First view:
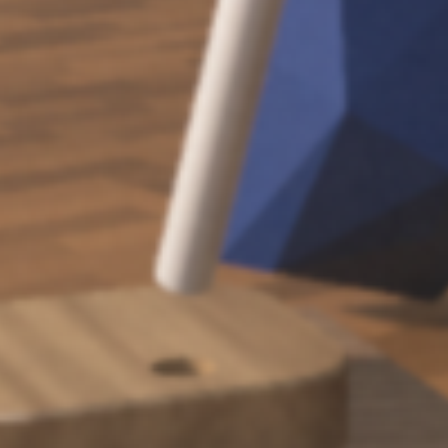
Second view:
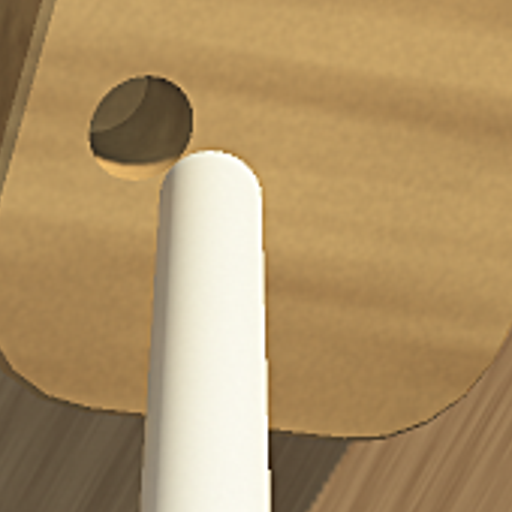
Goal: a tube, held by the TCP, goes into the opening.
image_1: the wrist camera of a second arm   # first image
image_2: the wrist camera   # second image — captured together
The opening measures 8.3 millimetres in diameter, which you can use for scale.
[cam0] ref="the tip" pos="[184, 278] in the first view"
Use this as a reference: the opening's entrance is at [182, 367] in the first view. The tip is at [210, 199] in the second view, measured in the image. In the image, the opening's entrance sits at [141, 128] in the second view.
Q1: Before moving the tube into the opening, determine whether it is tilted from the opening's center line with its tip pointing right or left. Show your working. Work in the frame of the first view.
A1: Tip at [184, 278]
30 mm back along its center line: [235, 71]
If it were straight, that would be at [182, 41]
The difference has a component of 51.8 px right
At about 8.31 px/mm, that's 51.8 / 8.31 = 6.2 mm
Its tail end leans asin(6.2 / 30) = 12° that way, so its tip points left
Answer: left
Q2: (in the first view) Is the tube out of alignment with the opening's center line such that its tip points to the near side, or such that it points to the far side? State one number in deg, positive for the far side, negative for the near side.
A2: +17
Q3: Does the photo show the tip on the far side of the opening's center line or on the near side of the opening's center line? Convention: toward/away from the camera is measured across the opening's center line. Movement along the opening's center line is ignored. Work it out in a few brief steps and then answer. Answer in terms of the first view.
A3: The first view: tip at [184, 278], opening at [182, 367]
The second view: tip at [210, 199], opening at [141, 128]
Let g be the gap along the axis, d the offset away from the first view's camera, and s the offset to the right in the first view
s ≈ 0.4 mm
In the first view it looks 11.2 mm out along the axis: 0.95 g + 0.31 d = 11.2
In the second view it looks 7.1 mm out along the axis: 0.48 g + 0.85 d + 0.21 s = 7.1
Solving: g = 11.2 mm, d = 2.0 mm
Answer: far side
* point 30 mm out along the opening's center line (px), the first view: [180, 134]
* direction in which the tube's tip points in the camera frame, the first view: [-0.22, 0.78, 0.58]
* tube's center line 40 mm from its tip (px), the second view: [205, 467]
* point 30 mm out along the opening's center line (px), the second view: [292, 288]
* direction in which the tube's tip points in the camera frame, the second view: [0.01, -0.24, 0.97]
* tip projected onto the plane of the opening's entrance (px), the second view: [158, 143]
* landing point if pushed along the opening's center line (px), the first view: [185, 362]
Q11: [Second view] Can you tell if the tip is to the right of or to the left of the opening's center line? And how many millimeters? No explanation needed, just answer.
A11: right, 1.3 mm
